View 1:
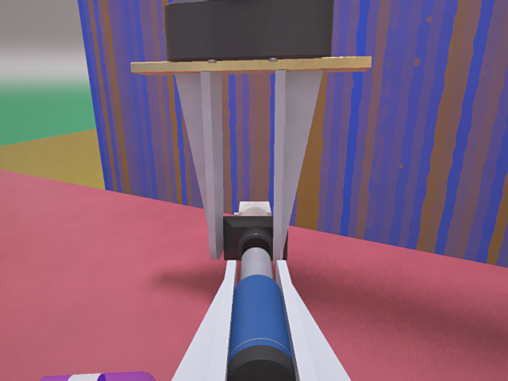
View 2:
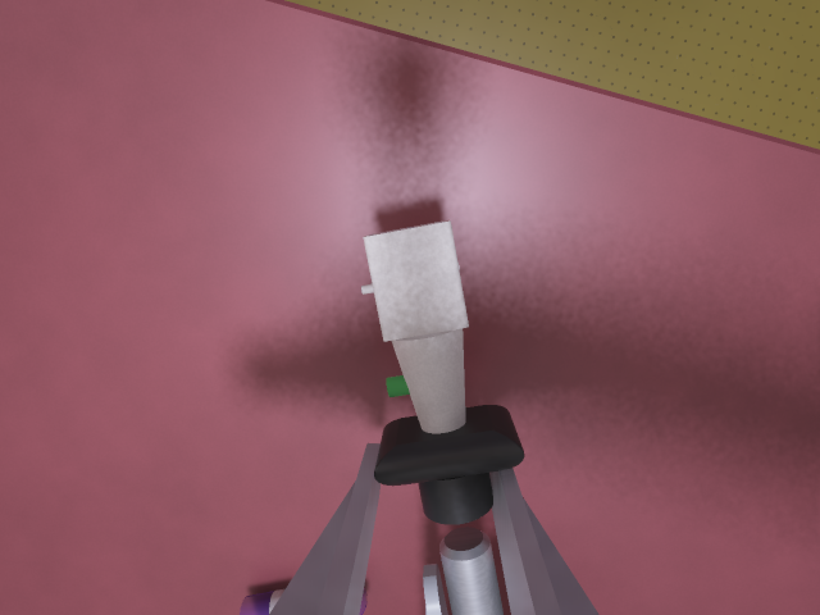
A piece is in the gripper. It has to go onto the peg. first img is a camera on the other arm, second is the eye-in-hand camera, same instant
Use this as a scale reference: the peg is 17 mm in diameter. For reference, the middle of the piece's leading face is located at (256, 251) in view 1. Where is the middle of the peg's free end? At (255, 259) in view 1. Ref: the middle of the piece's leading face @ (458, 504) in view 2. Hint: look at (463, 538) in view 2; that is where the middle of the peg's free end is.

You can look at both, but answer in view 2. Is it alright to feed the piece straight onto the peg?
Yes. It's lined up and straight, so push it straight on.
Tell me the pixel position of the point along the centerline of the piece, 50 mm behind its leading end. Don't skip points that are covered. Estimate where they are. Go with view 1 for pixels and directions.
(255, 224)
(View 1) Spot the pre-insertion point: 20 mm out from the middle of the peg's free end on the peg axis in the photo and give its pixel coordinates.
(255, 246)
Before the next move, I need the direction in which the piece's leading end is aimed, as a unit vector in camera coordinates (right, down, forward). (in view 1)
[0.00, 0.22, -0.97]
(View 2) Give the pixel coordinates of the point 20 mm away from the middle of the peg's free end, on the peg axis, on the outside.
(453, 482)
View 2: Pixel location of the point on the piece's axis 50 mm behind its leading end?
(431, 357)
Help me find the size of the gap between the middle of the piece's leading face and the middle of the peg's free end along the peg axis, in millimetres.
12 mm
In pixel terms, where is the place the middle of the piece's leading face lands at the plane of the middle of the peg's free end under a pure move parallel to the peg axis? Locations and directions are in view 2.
(464, 538)
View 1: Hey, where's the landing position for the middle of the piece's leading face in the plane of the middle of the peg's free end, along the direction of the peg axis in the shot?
(256, 259)
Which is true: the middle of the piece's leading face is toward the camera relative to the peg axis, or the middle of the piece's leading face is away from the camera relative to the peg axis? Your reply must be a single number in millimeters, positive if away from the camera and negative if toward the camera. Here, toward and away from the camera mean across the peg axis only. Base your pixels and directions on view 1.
0
